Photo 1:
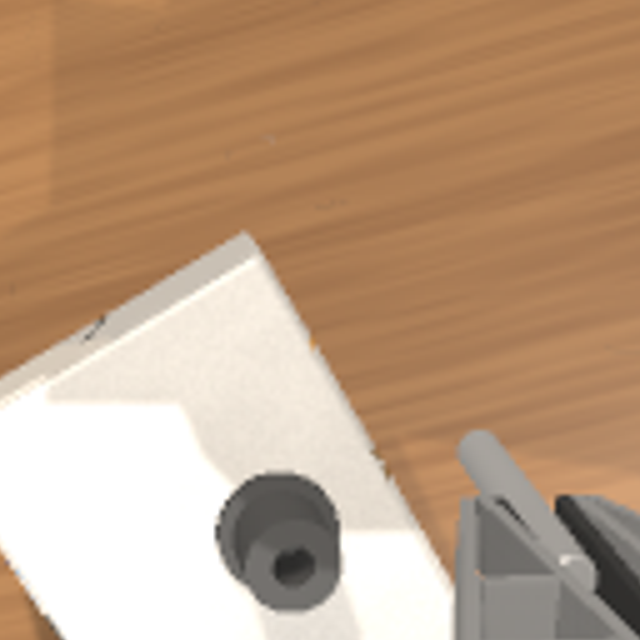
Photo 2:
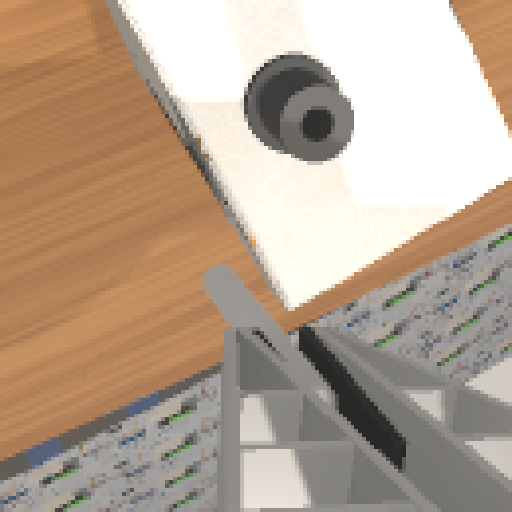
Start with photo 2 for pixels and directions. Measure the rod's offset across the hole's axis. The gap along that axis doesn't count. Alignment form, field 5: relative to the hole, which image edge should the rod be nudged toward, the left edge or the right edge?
Right edge
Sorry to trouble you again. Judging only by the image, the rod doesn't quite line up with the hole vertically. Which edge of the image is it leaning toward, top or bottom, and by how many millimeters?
Bottom, 20 mm
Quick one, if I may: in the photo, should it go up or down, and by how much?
Up, 20 mm
